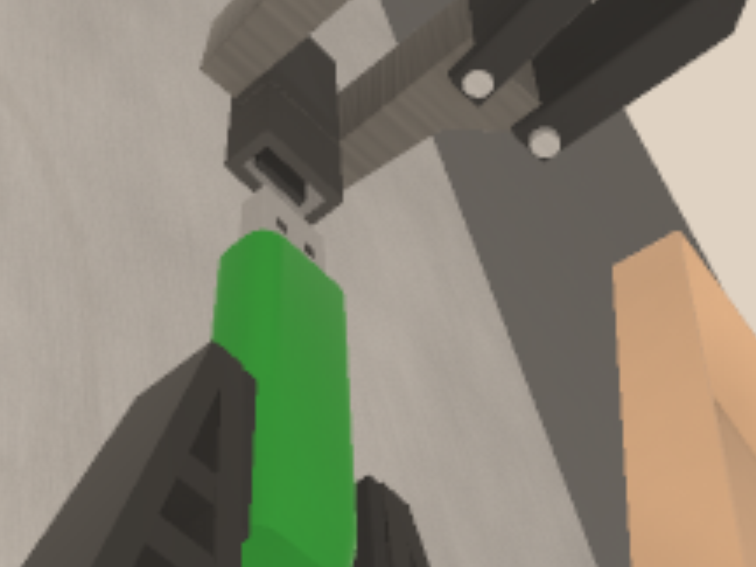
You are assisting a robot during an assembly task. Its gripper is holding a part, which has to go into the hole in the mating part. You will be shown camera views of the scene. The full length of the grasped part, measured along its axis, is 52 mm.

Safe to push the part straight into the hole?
Yes. It's lined up and straight, so slide it straight in.
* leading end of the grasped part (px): (283, 220)
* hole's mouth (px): (284, 183)
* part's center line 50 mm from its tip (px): (275, 554)
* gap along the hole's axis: 8.5 mm
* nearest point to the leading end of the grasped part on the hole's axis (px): (283, 220)
